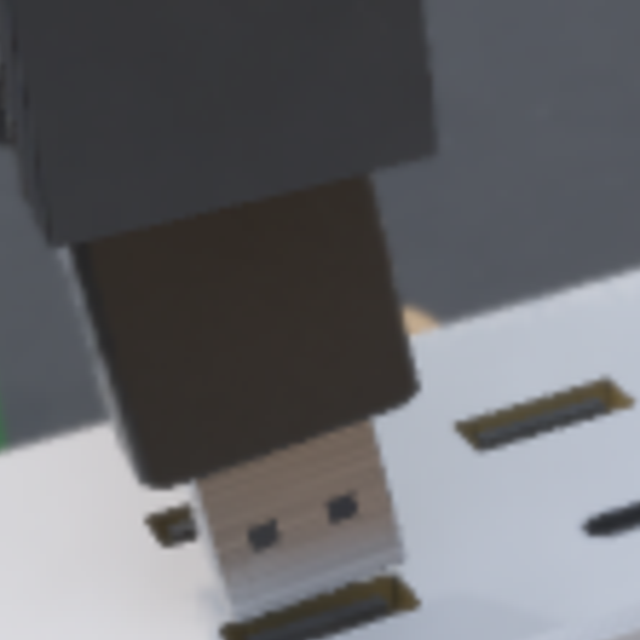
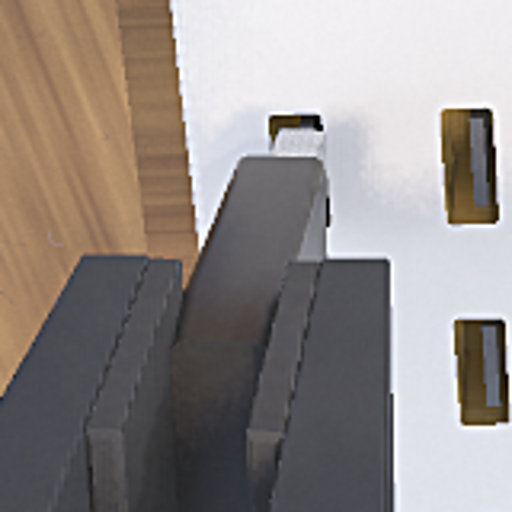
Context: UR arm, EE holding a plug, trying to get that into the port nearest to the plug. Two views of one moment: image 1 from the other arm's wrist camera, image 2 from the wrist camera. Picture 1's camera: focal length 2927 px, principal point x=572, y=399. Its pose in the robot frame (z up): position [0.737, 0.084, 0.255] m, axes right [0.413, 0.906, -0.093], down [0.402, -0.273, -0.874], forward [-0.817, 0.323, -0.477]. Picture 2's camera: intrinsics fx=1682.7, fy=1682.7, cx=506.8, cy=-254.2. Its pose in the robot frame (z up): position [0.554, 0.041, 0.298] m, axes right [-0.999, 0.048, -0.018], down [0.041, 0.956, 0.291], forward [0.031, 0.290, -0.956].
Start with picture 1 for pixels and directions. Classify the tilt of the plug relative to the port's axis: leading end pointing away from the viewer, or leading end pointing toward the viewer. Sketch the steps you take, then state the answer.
If it were straight, the plug would be seen about 59° from end-on
It's seen about 57° from end-on
Its rear end leans 59 - 57 = 2° toward the viewer, so its leading end points away from the viewer
=> Away

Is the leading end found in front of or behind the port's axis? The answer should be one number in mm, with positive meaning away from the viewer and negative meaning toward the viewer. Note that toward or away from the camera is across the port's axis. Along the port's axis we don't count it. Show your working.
Picture 1: leading end at x=312, y=578, port at x=319, y=616
Picture 2: leading end at x=303, y=187, port at x=299, y=172
Let g be the gap along the axis, d the offset away from picture 1's camera, and s the offset to the right in picture 1
s ≈ -0.1 mm
In picture 1 it looks 2.5 mm out along the axis: 0.85 g + 0.53 d = 2.5
In picture 2 it looks 0.7 mm across the axis (right is positive): 1.0 d + 0.04 s = 0.7
Solving: g = 2.5 mm, d = 0.7 mm
=> 0.7

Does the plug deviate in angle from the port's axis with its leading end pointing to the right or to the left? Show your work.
Leading end at x=312, y=578
20 mm back along its center line: x=241, y=313
If it were straight, that would be at x=268, y=303
The difference has a component of 27.6 px to the left
At about 16.38 px/mm, that's 27.6 / 16.38 = 1.7 mm
Its rear end leans asin(1.7 / 20) = 5° that way, so its leading end points to the right
=> Right

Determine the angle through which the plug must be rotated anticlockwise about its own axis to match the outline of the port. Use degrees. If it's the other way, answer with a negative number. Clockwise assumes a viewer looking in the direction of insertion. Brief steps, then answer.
Across its leading end, its midline runs from x=224, y=610 to x=398, y=547
Matched to the port, that would run from x=226, y=612 to x=396, y=545
So it's rolled about 3° clockwise
=> 3
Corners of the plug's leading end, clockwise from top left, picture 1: x=215, y=593, x=387, y=531, x=409, y=563, x=234, y=627
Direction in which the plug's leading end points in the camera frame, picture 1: [0.17, 0.84, 0.51]
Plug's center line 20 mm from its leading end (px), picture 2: x=268, y=297
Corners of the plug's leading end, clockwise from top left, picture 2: x=278, y=128, x=325, y=129, x=327, y=245, x=281, y=244
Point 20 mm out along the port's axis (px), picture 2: x=268, y=297
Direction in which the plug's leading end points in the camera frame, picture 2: [0.03, -0.21, 0.98]
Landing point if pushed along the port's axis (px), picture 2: x=306, y=173
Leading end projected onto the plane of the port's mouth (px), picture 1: x=317, y=611

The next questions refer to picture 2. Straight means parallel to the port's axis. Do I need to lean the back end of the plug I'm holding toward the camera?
No.

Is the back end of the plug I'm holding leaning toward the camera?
Yes.
